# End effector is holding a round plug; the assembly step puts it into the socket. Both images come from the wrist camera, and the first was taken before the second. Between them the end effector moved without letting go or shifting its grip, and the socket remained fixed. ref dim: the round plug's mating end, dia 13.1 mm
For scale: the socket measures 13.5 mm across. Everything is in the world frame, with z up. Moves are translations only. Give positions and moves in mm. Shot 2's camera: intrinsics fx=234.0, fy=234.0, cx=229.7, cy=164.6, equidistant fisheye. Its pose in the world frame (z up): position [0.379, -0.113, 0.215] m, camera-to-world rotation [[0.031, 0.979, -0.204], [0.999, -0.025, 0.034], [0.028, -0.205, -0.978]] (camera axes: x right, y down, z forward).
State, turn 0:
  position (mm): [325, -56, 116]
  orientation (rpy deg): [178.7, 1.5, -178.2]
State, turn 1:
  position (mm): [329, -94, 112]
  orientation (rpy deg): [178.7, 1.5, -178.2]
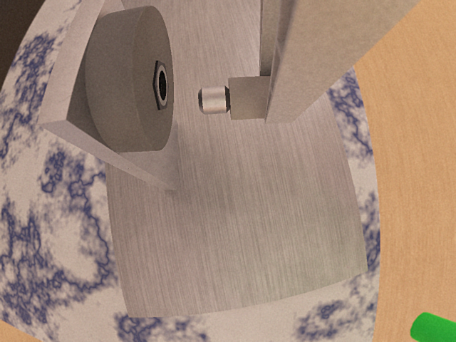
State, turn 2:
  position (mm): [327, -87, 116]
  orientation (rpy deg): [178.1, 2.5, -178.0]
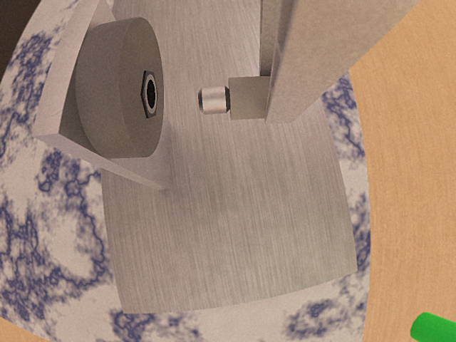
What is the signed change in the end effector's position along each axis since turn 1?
[-2, 7, 4]
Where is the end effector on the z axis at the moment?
116
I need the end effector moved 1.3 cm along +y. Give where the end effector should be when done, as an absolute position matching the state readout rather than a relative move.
[327, -74, 116]
